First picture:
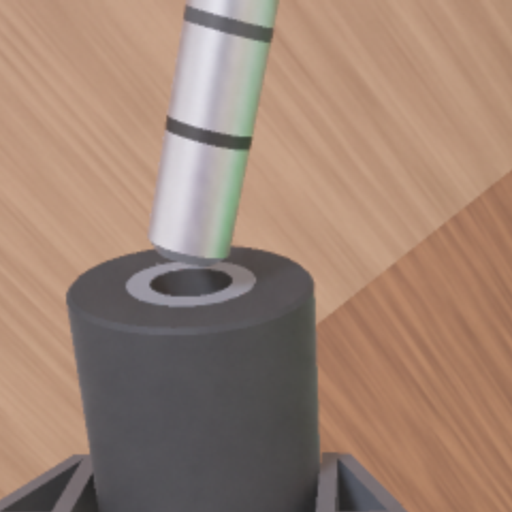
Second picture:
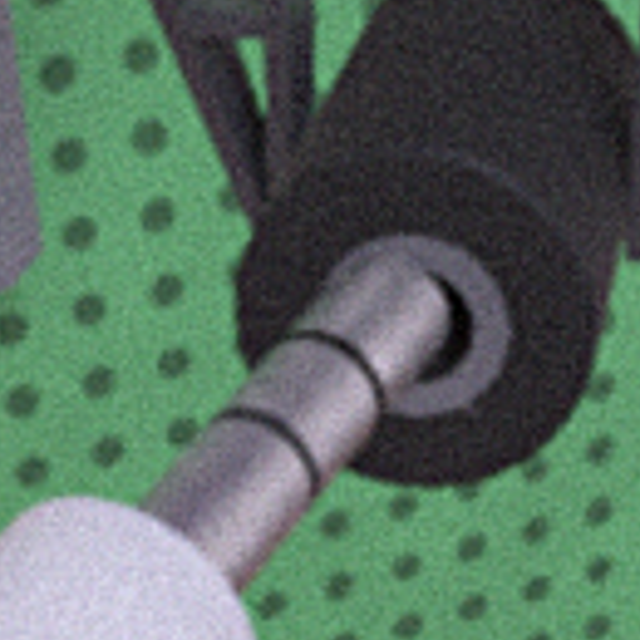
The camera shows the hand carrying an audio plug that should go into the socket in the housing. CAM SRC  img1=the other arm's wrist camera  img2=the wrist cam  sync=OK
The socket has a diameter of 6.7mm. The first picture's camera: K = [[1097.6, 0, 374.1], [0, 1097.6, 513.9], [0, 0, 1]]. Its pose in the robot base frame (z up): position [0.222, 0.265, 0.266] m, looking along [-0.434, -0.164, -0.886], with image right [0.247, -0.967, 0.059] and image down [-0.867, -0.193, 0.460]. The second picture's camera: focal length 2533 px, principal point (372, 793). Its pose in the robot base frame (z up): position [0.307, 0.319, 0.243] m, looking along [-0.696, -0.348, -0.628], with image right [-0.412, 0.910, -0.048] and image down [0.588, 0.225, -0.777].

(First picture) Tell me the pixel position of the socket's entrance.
(191, 282)
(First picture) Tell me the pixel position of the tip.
(186, 257)
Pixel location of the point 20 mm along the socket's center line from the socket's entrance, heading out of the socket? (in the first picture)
(166, 13)
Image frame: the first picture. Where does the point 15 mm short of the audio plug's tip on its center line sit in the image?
(223, 53)
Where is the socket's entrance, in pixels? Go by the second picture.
(412, 327)
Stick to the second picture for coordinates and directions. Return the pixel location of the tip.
(399, 299)
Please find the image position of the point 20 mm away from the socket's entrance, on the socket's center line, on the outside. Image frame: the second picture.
(345, 502)
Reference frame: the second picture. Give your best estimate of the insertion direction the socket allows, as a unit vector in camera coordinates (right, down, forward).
[0.17, -0.56, 0.81]
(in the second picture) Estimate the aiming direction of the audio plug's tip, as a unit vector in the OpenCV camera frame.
[0.41, -0.61, 0.68]
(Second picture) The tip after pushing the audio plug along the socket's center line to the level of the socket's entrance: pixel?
(408, 276)
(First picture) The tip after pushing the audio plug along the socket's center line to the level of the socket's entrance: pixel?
(190, 295)
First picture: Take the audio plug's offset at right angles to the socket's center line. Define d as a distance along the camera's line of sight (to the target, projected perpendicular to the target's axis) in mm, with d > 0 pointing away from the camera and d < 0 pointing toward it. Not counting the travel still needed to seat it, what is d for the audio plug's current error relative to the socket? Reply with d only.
-3
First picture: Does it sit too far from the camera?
No.
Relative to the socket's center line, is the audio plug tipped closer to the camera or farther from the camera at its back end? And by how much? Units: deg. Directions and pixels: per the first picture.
Farther, 4°
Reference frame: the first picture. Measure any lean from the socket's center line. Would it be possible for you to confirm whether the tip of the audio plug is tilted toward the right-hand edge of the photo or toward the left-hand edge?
It is tilted toward the left-hand edge.
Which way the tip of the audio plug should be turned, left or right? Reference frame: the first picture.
It should be turned to the right.
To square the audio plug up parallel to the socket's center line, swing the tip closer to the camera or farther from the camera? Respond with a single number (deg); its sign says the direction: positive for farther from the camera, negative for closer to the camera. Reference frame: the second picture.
11
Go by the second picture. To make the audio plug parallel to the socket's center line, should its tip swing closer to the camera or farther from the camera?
Farther
